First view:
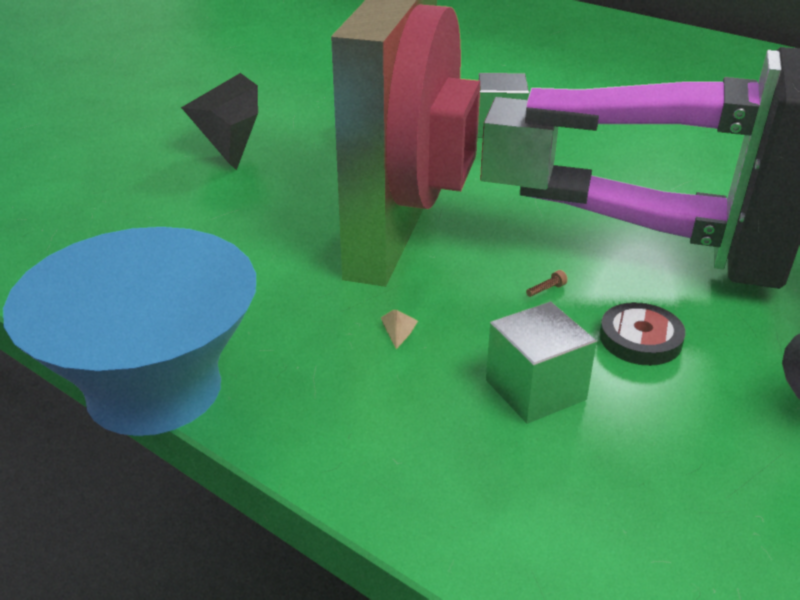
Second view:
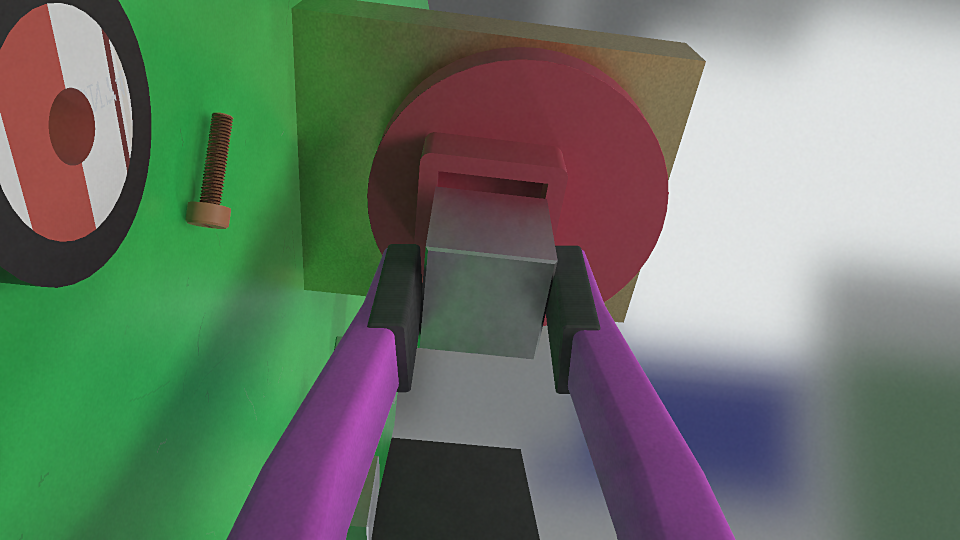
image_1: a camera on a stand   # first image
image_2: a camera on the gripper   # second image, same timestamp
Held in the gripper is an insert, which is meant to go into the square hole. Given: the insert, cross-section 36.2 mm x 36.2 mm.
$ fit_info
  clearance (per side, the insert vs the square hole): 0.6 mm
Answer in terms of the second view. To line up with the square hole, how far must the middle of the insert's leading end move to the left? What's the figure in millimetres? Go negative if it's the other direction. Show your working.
Leading end at (484, 239), square hole at (486, 225)
Gap along the axis ≈ 9.8 mm
Pushed straight in, it lands at (484, 225)
Its miss has a component of 1.7 px to the left
Scale that way ≈ 2.84 px/mm
Offset = 1.7 / 2.84 = 0.6 mm
=> -0.6
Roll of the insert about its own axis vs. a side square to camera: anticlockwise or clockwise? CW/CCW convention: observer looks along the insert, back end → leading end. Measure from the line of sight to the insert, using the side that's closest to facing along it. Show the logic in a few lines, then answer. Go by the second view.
Across its leading end, its midline runs from (433, 234) to (535, 245)
Square to the camera, that would run from (433, 239) to (535, 240)
So it's rolled about 7° clockwise
=> clockwise
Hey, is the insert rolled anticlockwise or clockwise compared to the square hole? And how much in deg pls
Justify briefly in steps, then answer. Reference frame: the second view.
Across its leading end, its midline runs from (433, 234) to (535, 245)
Matched to the square hole, that would run from (433, 234) to (535, 245)
So it's rolled about 0°
=> 0°
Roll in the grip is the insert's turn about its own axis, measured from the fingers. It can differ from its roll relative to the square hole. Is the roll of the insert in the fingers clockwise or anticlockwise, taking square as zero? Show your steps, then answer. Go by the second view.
Across its leading end, its midline runs from (433, 234) to (535, 245)
Square in the fingers, that would run from (433, 239) to (535, 240)
So it's rolled about 7° clockwise
=> clockwise
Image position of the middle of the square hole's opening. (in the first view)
(470, 135)
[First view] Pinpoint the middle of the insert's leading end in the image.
(487, 138)
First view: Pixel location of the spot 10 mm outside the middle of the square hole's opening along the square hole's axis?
(487, 137)
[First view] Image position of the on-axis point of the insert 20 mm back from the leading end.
(521, 142)
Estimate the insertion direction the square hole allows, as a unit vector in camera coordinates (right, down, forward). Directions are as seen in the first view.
[-0.97, -0.15, 0.21]
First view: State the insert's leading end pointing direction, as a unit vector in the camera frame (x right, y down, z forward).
[-0.97, -0.15, 0.21]
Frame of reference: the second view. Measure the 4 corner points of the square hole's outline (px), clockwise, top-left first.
(437, 171), (548, 183), (530, 275), (429, 264)
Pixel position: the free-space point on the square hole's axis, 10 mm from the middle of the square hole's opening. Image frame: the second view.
(486, 240)
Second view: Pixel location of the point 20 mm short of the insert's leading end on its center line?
(484, 272)
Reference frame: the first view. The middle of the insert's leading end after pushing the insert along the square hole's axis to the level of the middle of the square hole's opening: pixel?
(470, 136)
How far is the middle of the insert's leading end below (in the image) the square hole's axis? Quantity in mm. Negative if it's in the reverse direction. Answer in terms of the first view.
0.6
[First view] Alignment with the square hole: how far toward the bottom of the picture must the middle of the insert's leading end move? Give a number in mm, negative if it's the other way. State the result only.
-0.6
